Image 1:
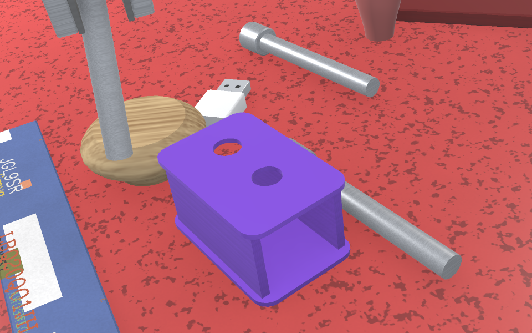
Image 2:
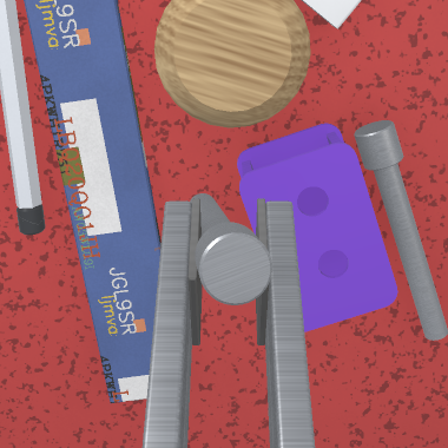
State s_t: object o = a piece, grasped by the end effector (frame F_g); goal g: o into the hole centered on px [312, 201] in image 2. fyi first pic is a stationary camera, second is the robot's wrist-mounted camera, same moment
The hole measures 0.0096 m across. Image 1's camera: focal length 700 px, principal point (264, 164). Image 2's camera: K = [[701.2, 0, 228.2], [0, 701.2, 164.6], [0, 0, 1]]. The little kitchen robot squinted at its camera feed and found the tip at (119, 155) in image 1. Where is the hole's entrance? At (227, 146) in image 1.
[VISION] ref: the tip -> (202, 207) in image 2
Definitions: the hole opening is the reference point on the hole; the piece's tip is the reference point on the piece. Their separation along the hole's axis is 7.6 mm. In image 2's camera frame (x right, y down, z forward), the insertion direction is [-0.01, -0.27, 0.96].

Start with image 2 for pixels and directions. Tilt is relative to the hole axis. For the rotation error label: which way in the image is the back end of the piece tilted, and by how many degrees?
Right, 8°

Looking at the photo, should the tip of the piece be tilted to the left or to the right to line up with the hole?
To the right.

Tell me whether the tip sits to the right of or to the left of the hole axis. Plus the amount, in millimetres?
Left, 33 mm

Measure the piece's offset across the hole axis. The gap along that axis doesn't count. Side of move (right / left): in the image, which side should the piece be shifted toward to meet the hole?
Right

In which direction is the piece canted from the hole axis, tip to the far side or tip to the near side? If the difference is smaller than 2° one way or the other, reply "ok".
Far side

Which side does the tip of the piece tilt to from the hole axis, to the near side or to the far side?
Far side

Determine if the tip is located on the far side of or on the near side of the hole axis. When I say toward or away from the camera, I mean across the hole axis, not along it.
Near side

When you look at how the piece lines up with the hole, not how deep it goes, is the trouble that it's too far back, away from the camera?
No
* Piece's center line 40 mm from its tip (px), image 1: (95, 27)
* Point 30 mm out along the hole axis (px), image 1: (211, 65)
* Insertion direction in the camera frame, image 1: [0.13, 0.79, 0.59]
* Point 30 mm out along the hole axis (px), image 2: (327, 237)
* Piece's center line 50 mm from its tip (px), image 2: (219, 238)
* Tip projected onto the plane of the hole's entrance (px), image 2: (203, 199)
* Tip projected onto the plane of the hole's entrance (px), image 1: (125, 174)

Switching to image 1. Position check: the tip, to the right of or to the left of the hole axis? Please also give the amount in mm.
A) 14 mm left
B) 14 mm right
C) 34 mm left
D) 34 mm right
C

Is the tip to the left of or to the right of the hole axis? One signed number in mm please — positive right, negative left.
-34

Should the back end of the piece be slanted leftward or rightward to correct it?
It should be slanted leftward.

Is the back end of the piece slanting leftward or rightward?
It slants rightward.
